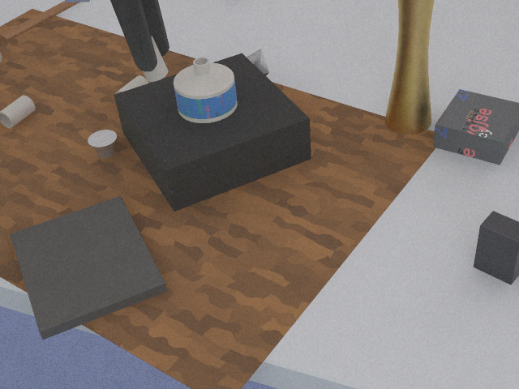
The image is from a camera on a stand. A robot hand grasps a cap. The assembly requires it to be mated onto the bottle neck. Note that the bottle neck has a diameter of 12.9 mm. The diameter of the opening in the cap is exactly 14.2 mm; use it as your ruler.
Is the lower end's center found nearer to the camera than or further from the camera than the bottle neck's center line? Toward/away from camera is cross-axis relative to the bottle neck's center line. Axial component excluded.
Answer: nearer
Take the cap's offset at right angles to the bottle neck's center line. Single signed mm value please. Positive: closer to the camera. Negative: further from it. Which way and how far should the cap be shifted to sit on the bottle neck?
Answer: -15.9
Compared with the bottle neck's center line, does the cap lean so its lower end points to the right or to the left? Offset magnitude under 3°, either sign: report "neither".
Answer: right
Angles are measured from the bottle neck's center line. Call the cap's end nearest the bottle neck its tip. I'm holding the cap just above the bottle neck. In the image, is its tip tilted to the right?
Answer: Yes
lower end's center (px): [157, 75]
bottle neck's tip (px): [201, 61]
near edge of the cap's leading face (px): [158, 80]
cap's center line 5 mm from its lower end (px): [154, 69]
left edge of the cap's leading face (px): [146, 79]
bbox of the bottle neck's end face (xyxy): [193, 57, 209, 65]
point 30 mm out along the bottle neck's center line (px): [196, 27]
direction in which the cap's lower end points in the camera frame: [0.30, 0.72, 0.63]
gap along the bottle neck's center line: 2.9 mm
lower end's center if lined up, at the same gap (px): [200, 58]
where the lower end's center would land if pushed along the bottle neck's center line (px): [158, 78]
